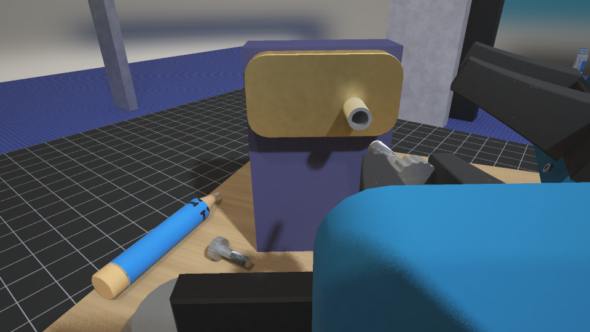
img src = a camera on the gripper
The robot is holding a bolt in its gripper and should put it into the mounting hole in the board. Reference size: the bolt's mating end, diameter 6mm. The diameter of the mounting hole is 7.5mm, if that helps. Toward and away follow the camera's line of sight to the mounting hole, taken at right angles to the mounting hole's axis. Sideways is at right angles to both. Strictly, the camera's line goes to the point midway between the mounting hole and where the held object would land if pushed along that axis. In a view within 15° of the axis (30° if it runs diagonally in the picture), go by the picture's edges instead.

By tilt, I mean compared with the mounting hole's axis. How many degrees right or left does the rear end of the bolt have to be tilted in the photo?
9° left.
